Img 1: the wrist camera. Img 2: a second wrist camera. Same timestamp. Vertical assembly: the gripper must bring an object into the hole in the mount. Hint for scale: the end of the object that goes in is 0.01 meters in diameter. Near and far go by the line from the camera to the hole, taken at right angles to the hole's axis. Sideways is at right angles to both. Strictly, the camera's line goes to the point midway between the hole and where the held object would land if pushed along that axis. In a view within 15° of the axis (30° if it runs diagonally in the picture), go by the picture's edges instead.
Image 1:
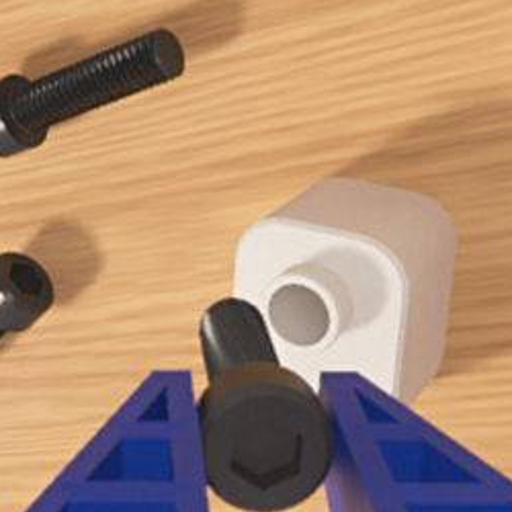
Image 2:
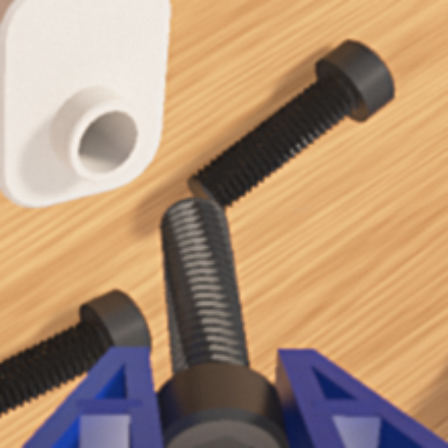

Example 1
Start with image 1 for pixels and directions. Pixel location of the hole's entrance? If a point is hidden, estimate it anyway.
(298, 315)

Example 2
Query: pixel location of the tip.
(232, 328)

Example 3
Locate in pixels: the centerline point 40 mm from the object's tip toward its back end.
(262, 438)

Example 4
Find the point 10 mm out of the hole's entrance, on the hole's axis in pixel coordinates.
(273, 337)

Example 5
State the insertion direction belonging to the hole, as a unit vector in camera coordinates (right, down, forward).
[0.50, -0.24, 0.83]

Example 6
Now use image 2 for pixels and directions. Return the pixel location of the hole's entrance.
(108, 142)

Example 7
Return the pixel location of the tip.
(193, 223)

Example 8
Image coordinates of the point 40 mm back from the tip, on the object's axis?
(218, 435)

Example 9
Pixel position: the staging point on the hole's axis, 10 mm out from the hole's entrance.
(143, 171)

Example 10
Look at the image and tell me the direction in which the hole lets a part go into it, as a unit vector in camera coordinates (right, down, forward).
[-0.50, -0.41, 0.76]

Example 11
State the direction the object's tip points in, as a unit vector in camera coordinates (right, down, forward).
[0.00, -0.56, 0.83]

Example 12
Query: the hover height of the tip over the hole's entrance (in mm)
19.4 mm

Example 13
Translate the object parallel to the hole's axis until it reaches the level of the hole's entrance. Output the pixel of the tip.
(121, 164)

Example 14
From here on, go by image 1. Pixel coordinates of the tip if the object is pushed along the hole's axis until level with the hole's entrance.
(284, 285)

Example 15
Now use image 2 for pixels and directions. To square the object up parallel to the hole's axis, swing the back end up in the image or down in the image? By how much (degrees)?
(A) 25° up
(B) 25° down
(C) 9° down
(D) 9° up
A

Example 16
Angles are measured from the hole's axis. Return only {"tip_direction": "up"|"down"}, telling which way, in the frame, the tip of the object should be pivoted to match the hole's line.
{"tip_direction": "down"}

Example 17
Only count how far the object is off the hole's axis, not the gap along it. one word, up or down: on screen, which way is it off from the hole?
down

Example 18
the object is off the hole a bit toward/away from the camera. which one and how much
away, 5.0 mm

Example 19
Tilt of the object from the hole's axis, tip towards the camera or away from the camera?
Away

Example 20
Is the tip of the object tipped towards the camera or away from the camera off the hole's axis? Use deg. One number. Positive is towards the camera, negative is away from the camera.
-18
